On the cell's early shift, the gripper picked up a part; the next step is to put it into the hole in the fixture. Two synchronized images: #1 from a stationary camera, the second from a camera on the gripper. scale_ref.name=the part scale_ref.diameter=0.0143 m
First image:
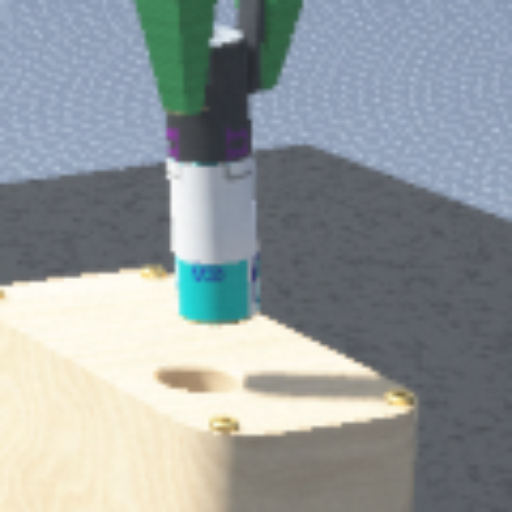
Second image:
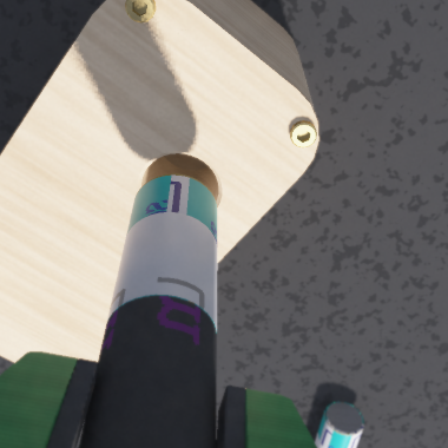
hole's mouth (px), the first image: (200, 377)
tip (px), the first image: (219, 313)
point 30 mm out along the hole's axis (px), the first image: (206, 214)
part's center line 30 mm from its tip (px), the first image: (209, 148)
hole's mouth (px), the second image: (179, 190)
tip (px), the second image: (175, 208)
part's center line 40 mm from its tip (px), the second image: (153, 408)
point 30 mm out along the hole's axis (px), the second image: (158, 286)
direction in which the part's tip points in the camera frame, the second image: [-0.04, -0.56, 0.83]
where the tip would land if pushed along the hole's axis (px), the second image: (183, 175)
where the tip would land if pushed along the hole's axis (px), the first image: (216, 382)
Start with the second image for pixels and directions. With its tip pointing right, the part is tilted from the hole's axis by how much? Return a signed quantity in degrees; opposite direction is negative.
-4
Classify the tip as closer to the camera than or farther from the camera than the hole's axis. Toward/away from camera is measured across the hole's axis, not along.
closer
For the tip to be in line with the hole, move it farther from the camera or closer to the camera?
farther
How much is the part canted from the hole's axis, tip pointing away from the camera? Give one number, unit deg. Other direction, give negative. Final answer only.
-4
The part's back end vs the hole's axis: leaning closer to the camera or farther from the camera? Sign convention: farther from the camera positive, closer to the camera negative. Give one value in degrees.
4
